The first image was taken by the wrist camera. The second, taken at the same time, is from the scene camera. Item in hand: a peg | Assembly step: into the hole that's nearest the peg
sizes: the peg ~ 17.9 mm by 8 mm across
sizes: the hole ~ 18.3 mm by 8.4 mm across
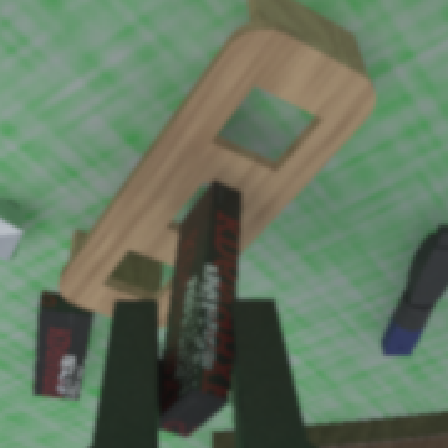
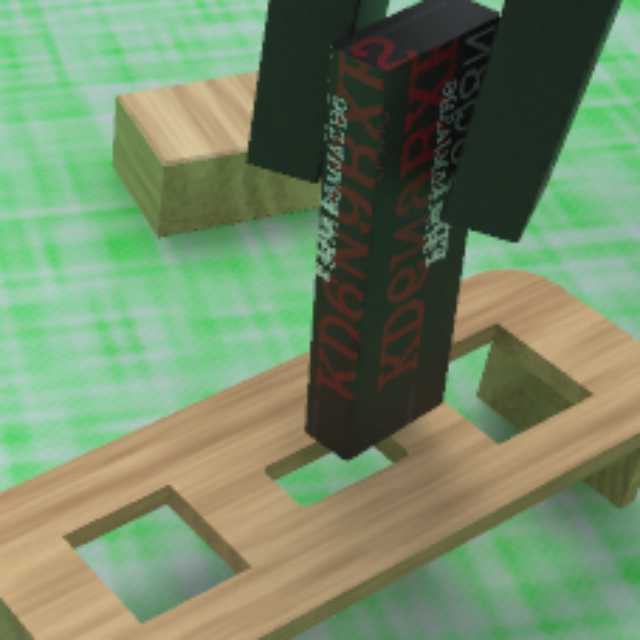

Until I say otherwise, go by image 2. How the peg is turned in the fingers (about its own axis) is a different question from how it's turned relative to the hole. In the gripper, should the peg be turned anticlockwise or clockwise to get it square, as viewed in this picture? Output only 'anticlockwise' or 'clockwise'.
anticlockwise
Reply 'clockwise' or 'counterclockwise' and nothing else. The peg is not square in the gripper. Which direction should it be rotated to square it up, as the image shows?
counterclockwise
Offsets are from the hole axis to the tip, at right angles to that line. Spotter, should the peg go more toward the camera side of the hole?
Yes
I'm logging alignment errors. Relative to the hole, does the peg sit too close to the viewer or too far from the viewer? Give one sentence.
It sits too far from the viewer.
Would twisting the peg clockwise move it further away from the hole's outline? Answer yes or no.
No
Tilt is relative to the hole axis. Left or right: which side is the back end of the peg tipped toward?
Left
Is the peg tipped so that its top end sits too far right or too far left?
left
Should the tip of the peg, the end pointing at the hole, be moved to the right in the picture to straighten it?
No
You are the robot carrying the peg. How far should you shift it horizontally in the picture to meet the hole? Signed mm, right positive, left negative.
-3 mm
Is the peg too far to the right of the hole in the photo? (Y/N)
Y
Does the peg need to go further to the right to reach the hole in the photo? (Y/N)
N
